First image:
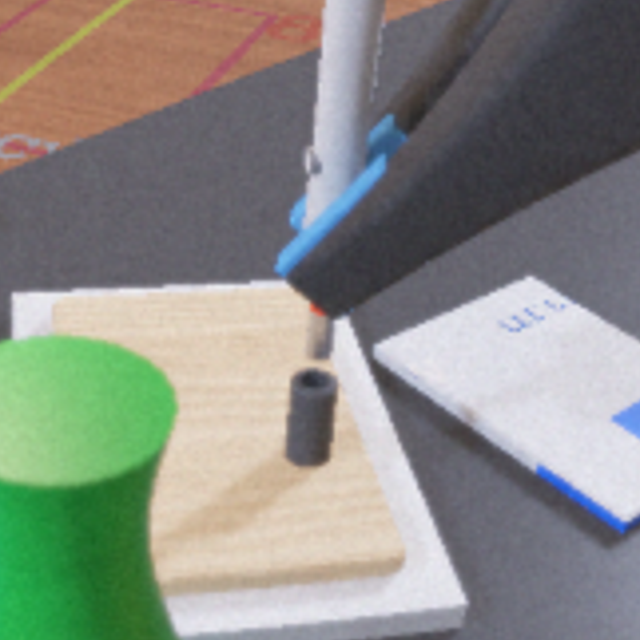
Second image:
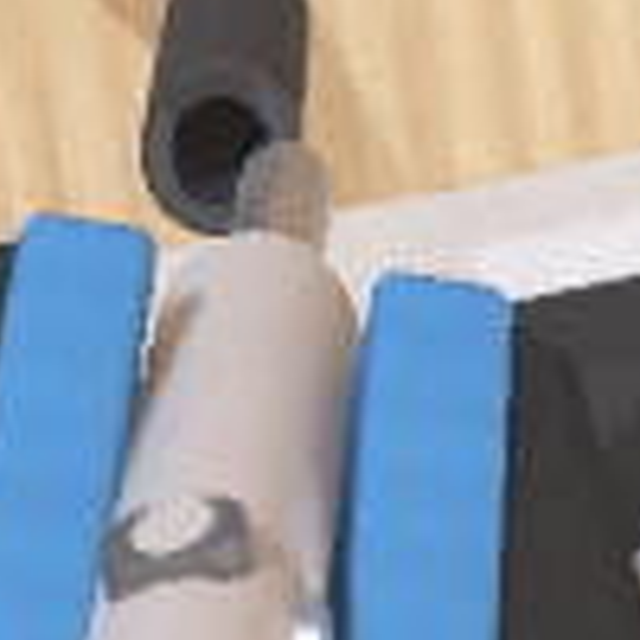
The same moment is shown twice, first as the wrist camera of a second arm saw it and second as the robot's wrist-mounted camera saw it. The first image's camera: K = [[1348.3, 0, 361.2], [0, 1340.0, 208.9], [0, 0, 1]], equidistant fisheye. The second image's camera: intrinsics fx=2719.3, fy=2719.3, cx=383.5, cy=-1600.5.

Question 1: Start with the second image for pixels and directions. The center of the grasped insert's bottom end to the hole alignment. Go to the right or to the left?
left

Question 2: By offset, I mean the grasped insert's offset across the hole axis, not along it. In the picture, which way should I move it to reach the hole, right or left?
left

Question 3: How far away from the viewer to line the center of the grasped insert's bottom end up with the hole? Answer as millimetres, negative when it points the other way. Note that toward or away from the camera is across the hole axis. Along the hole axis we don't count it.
0

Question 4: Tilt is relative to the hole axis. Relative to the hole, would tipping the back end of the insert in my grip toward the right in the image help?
Yes

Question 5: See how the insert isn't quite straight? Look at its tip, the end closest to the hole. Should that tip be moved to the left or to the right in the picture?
Left

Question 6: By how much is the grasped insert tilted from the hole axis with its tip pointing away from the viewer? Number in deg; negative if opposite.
-0.3

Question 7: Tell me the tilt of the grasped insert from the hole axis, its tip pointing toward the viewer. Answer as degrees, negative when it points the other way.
0.3
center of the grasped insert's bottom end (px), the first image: (318, 353)
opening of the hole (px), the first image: (314, 380)
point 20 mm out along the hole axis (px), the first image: (325, 270)
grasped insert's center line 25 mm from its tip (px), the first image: (332, 217)
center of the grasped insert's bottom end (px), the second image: (285, 190)
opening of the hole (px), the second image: (220, 151)
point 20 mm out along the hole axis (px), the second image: (189, 380)
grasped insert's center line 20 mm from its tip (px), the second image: (240, 434)
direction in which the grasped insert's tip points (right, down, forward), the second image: [0.05, 0.18, 0.98]
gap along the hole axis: 3 mm
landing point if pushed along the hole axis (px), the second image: (287, 162)
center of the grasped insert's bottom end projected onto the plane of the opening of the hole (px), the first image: (317, 368)
